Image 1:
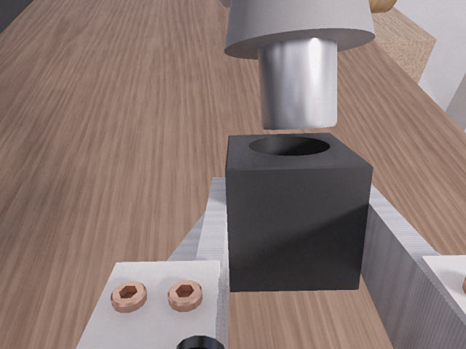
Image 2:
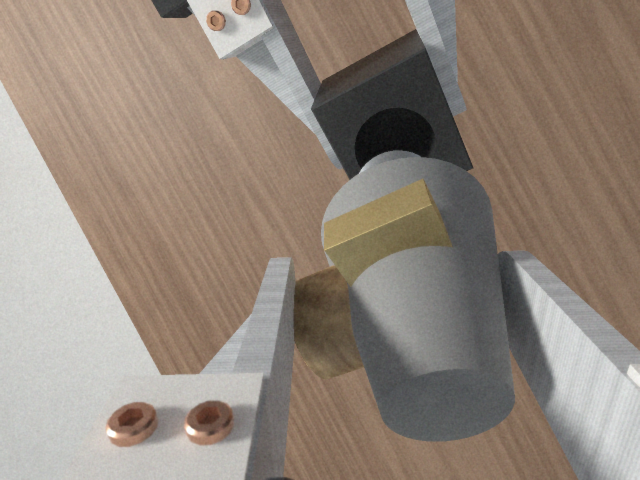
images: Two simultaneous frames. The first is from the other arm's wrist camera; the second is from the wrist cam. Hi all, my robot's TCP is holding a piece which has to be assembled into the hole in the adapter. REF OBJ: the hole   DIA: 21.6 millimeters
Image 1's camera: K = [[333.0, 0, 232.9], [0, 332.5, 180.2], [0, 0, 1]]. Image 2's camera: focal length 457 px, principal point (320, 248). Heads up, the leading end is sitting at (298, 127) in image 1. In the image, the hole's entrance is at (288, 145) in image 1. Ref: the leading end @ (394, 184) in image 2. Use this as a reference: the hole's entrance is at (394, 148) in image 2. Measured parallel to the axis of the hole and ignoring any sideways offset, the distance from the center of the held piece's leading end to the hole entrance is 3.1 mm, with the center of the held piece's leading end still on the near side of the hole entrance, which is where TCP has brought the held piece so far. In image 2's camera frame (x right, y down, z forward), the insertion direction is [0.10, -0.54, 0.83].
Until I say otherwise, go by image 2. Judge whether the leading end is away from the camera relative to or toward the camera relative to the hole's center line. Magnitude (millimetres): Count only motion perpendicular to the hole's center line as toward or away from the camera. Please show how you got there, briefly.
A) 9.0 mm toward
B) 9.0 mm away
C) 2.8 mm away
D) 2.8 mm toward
Image 2: leading end at (394, 184), hole at (394, 148)
Image 1: leading end at (298, 127), hole at (288, 145)
Let g be the gap along the axis, d the offset away from image 2's camera, and s the offset to the right in image 2
s ≈ -1.0 mm
In image 2 it looks 9.5 mm out along the axis: 0.35 g + 0.94 d + 0.01 s = 9.5
In image 1 it looks 5.1 mm out along the axis: 0.97 g + 0.24 d + 0.05 s = 5.1
Solving: g = 3.1 mm, d = 9.0 mm
Answer: B
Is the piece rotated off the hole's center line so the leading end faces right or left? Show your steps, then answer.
Leading end at (394, 184)
50 mm back along its center line: (426, 323)
If it were straight, that would be at (402, 300)
The difference has a component of 22.5 px right
At about 5.48 px/mm, that's 22.5 / 5.48 = 4.1 mm
Its back end leans asin(4.1 / 50) = 5° that way, so its leading end points left
Answer: left
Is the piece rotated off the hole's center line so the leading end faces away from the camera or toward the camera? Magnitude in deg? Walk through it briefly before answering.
If it were straight, the piece would be seen about 25° from end-on
It's seen about 33° from end-on
Its back end leans 33 - 25 = 8° away from the camera, so its leading end points toward the camera
Answer: toward, 8°
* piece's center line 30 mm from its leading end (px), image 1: (295, 15)
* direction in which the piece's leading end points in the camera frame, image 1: [0.06, 0.98, 0.20]
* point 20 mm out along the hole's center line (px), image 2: (397, 179)
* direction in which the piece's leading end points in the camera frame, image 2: [0.00, -0.64, 0.77]
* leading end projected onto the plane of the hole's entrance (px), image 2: (393, 179)
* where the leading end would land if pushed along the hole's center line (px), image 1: (298, 137)
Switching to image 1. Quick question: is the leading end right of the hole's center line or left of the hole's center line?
right
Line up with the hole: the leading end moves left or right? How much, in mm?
left, 2.5 mm
